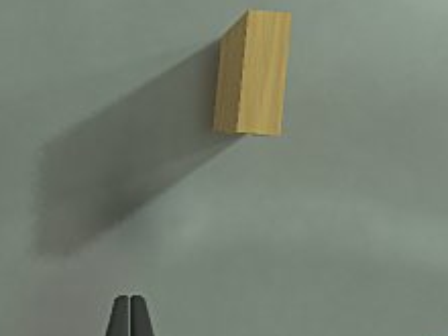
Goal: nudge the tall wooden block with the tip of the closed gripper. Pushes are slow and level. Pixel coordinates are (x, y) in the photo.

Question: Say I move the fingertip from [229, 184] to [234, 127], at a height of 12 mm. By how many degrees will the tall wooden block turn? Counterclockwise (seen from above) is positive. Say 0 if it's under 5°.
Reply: 0
